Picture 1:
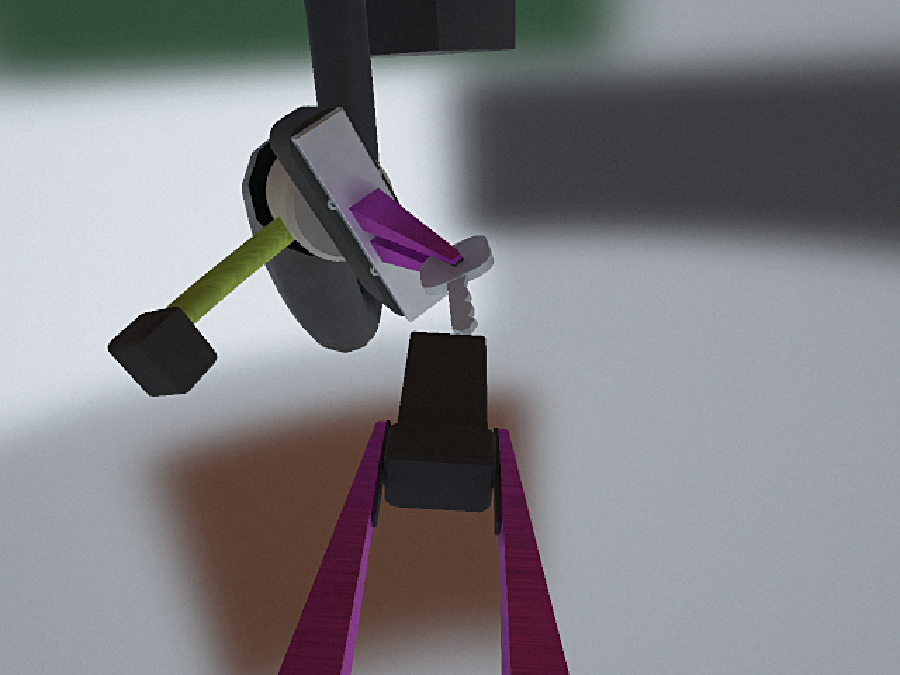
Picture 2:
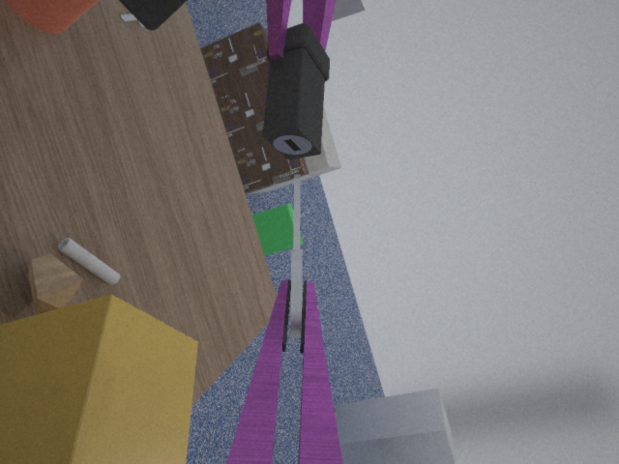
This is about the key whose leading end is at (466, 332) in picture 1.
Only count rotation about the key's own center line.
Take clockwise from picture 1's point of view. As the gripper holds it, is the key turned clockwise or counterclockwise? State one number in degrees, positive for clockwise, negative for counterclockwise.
0
